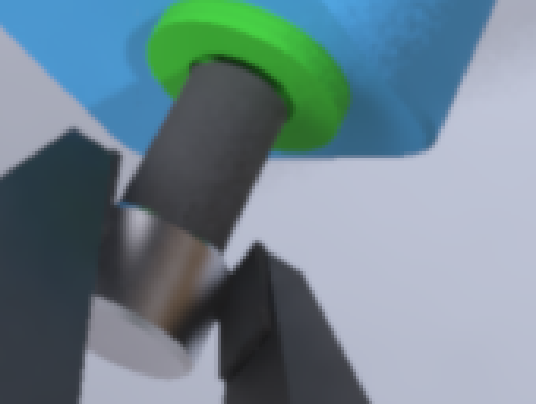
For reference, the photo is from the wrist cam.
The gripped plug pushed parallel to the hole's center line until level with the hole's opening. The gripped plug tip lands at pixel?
(241, 90)
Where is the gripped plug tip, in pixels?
(238, 96)
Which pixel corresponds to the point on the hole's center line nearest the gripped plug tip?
(238, 96)
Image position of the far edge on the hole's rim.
(229, 114)
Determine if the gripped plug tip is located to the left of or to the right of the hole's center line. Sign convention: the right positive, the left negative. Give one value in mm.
0.0
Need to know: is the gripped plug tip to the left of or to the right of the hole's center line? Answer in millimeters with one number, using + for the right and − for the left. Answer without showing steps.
0.0
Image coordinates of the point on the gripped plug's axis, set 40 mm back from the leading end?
(116, 333)
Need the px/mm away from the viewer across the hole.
3.3
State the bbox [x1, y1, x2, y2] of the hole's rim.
[188, 53, 294, 125]
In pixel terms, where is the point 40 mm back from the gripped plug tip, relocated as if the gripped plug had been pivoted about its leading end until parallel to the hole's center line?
(117, 333)
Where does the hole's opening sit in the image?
(241, 90)
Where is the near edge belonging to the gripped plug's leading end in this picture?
(250, 72)
